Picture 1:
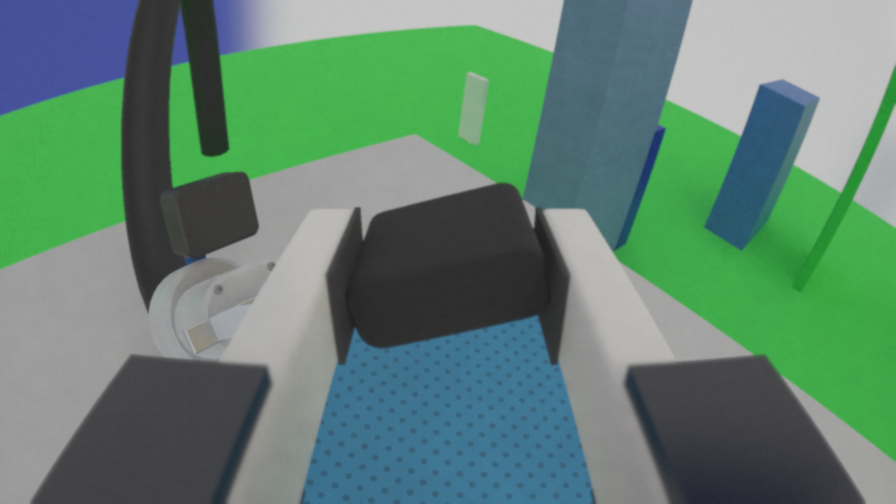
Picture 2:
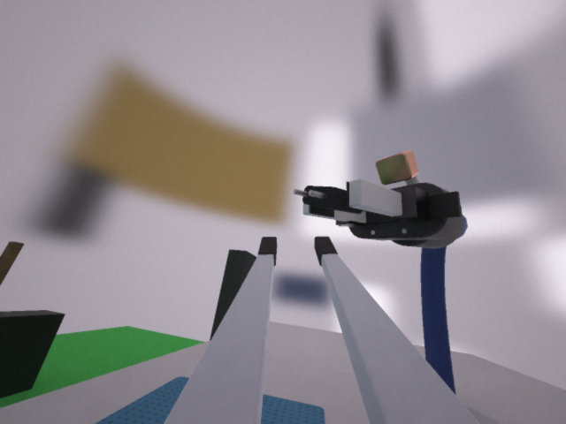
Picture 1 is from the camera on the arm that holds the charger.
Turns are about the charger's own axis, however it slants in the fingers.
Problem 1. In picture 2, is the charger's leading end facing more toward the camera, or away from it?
Toward
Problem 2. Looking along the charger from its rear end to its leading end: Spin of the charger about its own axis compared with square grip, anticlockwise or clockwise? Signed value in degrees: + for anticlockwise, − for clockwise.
15
